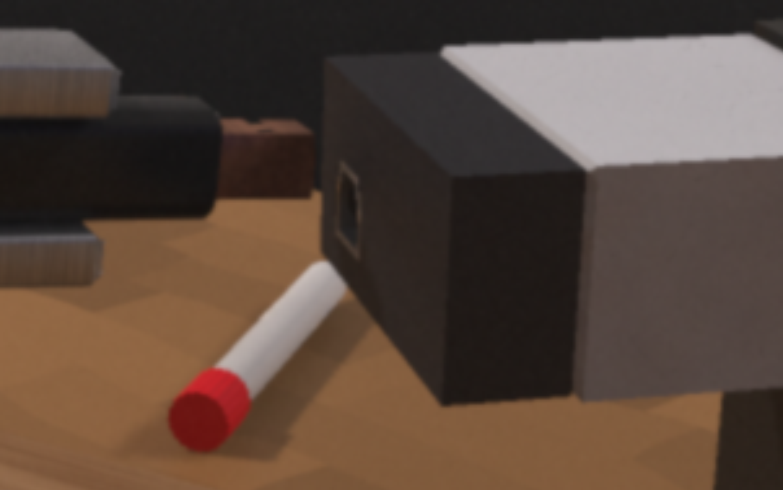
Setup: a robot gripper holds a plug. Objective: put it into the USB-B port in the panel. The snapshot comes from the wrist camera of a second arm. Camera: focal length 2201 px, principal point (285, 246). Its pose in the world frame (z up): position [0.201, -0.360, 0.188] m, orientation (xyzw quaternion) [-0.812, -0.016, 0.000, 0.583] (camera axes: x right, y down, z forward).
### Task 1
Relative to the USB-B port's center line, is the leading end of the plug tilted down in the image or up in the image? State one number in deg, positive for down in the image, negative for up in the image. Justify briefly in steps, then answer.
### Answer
Leading end at (302, 157)
30 mm back along its center line: (49, 158)
If it were straight, that would be at (39, 170)
The difference has a component of 11.1 px up in the image
At about 9.15 px/mm, that's 11.1 / 9.15 = 1.2 mm
Its rear end leans asin(1.2 / 30) = 2° that way, so its leading end points down in the image
=> +2
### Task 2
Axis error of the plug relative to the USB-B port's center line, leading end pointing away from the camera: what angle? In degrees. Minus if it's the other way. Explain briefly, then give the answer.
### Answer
If it were straight, the plug would be seen about 76° from end-on
It's seen about 66° from end-on
Its rear end leans 76 - 66 = 10° closer to the camera, so its leading end points farther from the camera
=> +10
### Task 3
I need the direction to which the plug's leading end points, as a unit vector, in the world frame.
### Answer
[0.91, 0.41, -0.09]
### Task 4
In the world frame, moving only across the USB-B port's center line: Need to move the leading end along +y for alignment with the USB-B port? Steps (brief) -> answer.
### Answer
Move down in the image ≈ 6.0 mm, along [0.08, -0.29, -0.95]
Move farther from the camera ≈ -4.0 mm, along [-0.25, 0.92, -0.30]
y: 6.0 × -0.29 + -4.0 × 0.92 = -5.4 mm
=> no
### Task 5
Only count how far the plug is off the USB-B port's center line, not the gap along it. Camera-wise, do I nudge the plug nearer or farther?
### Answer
nearer
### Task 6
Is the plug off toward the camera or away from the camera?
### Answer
away from the camera
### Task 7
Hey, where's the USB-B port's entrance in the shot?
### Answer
(348, 208)
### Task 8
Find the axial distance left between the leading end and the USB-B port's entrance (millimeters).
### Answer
4.0 mm
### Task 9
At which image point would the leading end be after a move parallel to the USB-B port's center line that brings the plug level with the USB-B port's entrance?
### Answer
(336, 156)
